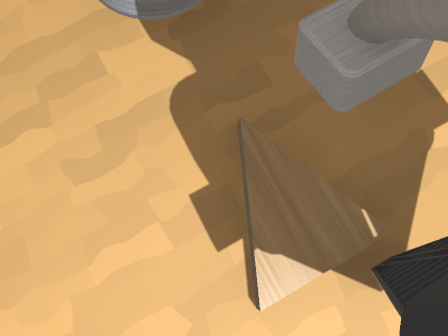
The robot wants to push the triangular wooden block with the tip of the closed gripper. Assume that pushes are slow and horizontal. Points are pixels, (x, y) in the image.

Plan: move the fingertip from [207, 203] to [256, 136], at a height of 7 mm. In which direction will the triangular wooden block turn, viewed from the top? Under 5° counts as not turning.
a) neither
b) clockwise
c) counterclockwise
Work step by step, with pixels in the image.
In the image, it goes mostly up.
The center of mass is at [293, 216].
The push's line passes left of the center of mass.
Pushing up, left of the center of mass, turns it clockwise.
Answer: b
